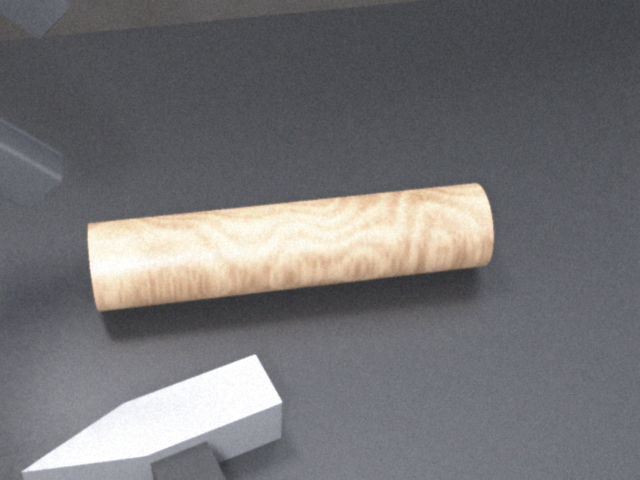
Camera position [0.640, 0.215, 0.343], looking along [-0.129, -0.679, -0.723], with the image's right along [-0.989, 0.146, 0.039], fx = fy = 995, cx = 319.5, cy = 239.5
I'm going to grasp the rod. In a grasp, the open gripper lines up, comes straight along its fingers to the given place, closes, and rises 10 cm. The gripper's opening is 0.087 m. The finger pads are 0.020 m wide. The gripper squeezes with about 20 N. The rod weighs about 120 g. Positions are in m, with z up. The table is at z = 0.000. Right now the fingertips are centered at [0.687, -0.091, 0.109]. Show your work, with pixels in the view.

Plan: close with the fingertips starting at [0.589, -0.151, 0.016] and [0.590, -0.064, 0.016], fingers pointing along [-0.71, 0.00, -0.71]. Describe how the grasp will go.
Open fingertips: [287, 153] and [310, 286]
Their height above the table: 0.016 m
Way in: clear.
The fingers overlap it by 0.041 m from their tips.
Width at the pads: 0.037 m
Once gripped, the pads press on it head-on.
Weight: about 120 g
Center of mass: [292, 245]
The pads can hold that.
Answer: It's held firmly, and lifts cleanly.
